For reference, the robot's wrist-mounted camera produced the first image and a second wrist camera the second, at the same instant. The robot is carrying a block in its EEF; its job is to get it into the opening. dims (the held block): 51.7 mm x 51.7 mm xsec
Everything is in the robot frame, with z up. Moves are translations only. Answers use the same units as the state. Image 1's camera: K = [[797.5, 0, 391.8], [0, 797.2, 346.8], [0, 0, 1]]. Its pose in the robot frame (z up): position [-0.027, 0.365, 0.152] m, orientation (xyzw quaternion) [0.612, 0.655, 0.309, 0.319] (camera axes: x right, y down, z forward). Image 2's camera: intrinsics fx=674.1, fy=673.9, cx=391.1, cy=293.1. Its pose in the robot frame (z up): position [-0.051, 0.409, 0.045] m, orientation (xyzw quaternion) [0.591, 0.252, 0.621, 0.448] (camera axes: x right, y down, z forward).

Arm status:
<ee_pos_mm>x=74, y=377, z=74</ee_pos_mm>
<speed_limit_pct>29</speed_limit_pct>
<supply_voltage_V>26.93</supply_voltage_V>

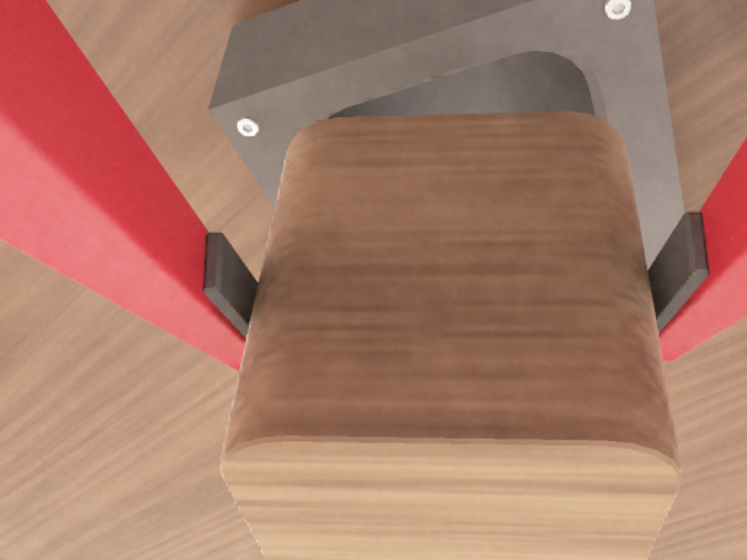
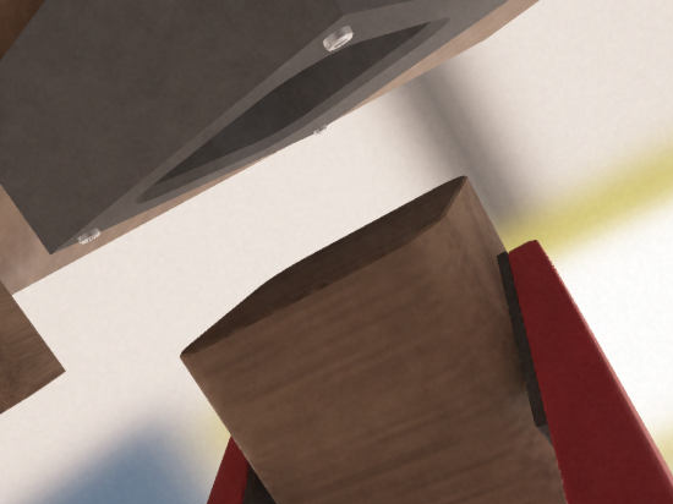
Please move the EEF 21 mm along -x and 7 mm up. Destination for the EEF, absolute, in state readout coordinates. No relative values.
x=53, y=377, z=81
